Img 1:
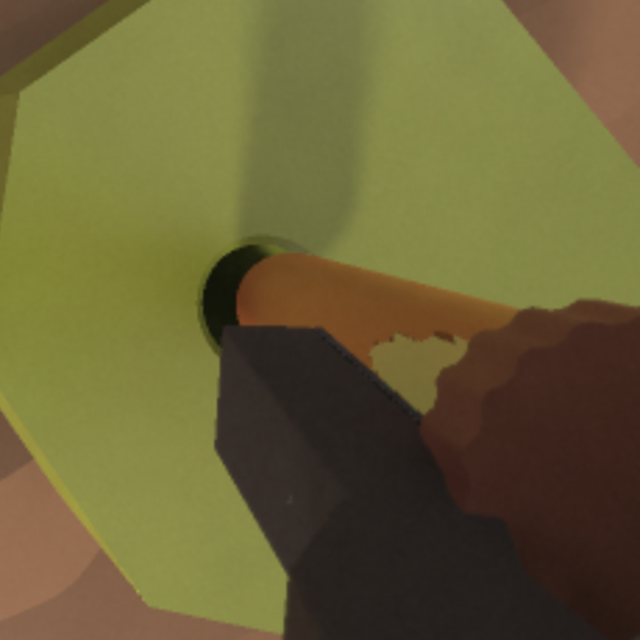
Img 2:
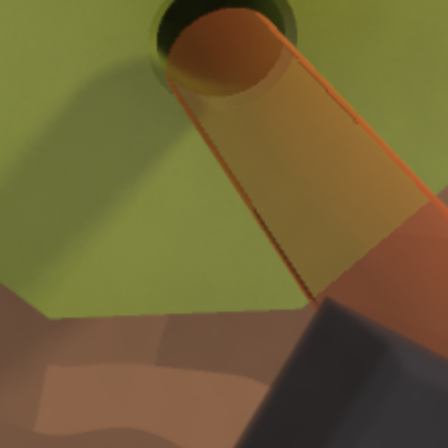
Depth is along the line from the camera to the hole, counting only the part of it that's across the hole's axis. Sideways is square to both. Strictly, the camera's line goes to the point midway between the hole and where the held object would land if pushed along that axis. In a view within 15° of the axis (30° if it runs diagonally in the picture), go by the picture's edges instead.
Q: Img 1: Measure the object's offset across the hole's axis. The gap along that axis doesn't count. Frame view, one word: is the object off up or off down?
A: up
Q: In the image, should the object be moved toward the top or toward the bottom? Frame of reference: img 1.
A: Bottom
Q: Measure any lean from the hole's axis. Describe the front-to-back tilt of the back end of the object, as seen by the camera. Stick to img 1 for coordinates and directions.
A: Leaning toward the camera
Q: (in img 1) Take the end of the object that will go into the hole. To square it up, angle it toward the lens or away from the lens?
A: Toward the lens
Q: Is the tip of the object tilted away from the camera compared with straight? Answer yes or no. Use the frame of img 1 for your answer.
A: yes
